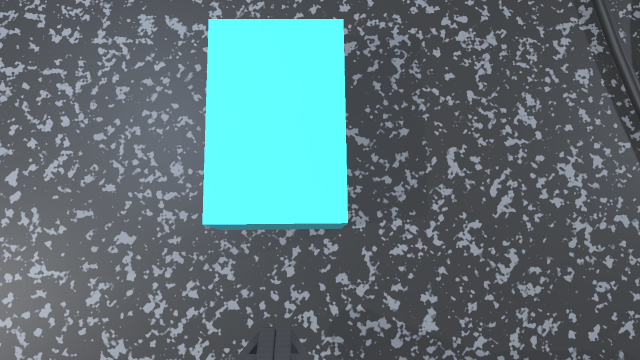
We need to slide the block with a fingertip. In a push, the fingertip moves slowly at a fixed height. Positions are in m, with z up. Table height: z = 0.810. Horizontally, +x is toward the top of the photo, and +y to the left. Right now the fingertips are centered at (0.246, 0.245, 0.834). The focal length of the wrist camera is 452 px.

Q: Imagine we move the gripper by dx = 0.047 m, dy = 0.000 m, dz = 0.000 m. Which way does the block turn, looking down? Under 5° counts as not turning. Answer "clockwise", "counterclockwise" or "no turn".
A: no turn

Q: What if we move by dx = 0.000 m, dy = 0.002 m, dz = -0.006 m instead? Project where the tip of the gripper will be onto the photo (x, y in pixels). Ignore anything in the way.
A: (271, 334)

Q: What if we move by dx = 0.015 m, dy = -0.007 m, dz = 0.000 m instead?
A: (298, 288)
